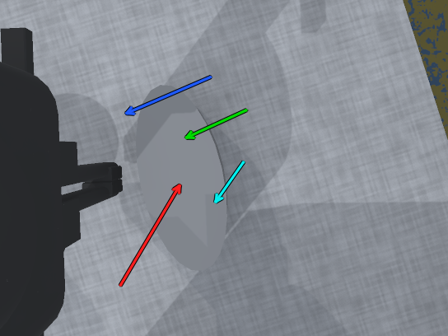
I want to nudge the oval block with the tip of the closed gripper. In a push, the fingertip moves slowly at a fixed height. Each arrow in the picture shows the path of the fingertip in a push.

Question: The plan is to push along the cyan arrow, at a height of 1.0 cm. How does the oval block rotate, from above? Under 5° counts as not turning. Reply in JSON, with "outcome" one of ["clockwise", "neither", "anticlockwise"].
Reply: {"outcome": "clockwise"}
